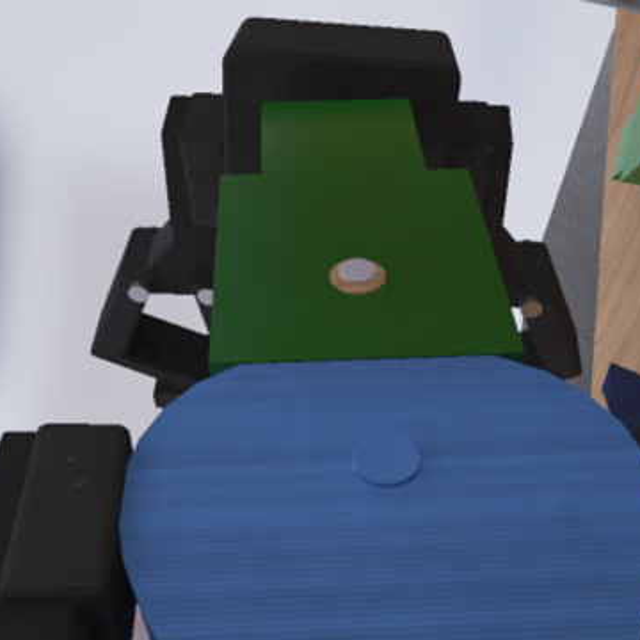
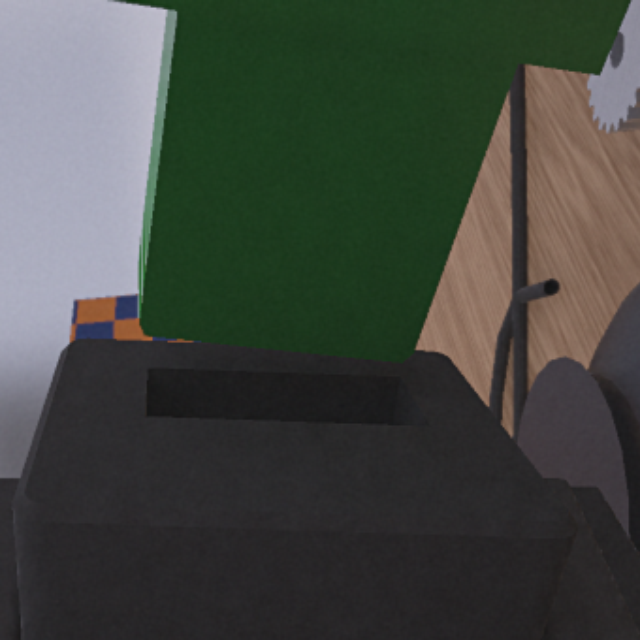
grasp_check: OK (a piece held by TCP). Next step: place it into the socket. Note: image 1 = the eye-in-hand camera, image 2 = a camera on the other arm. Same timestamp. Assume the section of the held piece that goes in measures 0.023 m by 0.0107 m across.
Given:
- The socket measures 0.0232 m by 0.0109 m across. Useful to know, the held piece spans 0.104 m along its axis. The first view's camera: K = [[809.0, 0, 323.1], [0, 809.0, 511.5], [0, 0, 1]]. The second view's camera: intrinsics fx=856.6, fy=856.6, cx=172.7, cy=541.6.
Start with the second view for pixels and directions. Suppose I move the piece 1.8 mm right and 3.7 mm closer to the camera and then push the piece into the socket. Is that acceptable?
No. Swing the piece's tail end 7° left and 8° farther from the camera, pivoting on its tip. Turn it 3° clockwise, as seen from its tail end. Then make that move, and push it straight in.

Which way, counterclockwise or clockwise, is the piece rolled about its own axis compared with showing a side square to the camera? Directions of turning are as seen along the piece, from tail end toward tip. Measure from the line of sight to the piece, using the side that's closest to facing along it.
Counterclockwise

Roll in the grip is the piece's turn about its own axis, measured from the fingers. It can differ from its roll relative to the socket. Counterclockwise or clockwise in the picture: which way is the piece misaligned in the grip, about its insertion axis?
counterclockwise

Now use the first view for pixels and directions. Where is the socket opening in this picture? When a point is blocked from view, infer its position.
(341, 147)

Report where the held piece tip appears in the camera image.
(334, 132)

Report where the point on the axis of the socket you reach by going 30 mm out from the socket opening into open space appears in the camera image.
(335, 217)

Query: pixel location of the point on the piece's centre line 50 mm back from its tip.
(357, 328)

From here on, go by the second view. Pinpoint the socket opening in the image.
(280, 395)

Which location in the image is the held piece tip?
(267, 321)

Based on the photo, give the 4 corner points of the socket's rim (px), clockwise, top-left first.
(148, 367), (400, 376), (430, 426), (144, 416)

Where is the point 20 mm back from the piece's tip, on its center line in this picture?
(326, 66)

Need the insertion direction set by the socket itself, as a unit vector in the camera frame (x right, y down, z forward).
[-0.04, 0.85, 0.53]

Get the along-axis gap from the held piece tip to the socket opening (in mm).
5.2 mm

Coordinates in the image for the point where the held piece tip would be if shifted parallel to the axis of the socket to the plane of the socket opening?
(262, 377)

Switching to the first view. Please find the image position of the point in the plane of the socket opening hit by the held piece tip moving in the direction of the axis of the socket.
(335, 122)

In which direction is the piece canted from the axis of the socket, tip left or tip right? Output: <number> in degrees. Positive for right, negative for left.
-6

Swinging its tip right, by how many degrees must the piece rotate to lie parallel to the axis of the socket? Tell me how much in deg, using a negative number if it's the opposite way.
6
